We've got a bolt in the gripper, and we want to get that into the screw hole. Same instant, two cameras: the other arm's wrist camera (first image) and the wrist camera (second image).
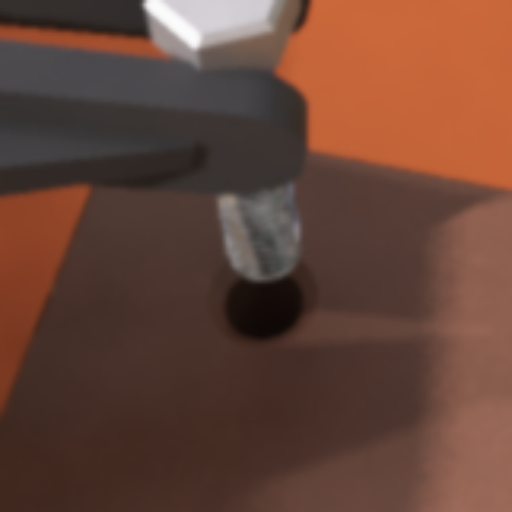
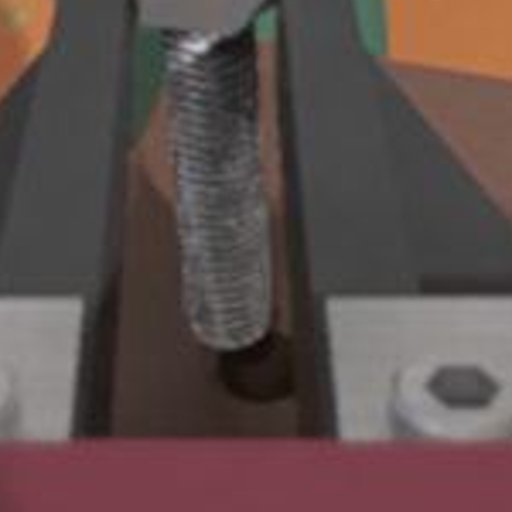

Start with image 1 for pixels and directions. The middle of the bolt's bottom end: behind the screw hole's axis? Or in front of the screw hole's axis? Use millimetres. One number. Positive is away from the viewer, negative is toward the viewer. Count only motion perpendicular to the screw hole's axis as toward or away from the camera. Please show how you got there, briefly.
Image 1: tip at [264, 251], screw hole at [262, 297]
Image 2: tip at [229, 318], screw hole at [262, 354]
Let g be the gap along the axis, d the offset away from image 1's camera, and s the offset to the right in image 1
s ≈ 1.0 mm
In image 1 it looks 3.5 mm out along the axis: 0.5 g + 0.86 d = 3.5
In image 2 it looks 2.5 mm out along the axis: 0.64 g - 0.19 d + 0.75 s = 2.5
Solving: g = 3.4 mm, d = 2.1 mm
Answer: 2.1

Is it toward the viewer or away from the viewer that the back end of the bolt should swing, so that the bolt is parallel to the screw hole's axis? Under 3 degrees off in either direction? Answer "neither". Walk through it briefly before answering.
Tip at [264, 251]
30 mm back along its center line: [227, 25]
If it were straight, that would be at [217, 36]
The difference has a component of 8.7 px away from the viewer
At about 11.37 px/mm, that's 8.7 / 11.37 = 0.8 mm
Its back end leans asin(0.8 / 30) = 2° that way, so its tip points toward the viewer
Answer: neither

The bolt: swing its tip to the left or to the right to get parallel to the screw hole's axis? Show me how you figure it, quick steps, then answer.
Tip at [264, 251]
30 mm back along its center line: [227, 25]
If it were straight, that would be at [217, 36]
The difference has a component of 11.4 px to the right
At about 14.13 px/mm, that's 11.4 / 14.13 = 0.8 mm
Its back end leans asin(0.8 / 30) = 2° that way, so its tip points to the left
Answer: Right

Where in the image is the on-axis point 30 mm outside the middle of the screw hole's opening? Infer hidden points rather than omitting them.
[215, 90]

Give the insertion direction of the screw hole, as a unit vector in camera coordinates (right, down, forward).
[0.10, 0.53, 0.84]

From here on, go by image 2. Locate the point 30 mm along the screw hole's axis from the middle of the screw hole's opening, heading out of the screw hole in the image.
[260, 35]

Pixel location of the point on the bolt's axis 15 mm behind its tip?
[218, 163]

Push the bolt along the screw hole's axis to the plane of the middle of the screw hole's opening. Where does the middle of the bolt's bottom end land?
[229, 349]

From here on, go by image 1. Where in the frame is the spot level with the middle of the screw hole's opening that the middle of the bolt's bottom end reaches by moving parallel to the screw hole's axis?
[269, 272]
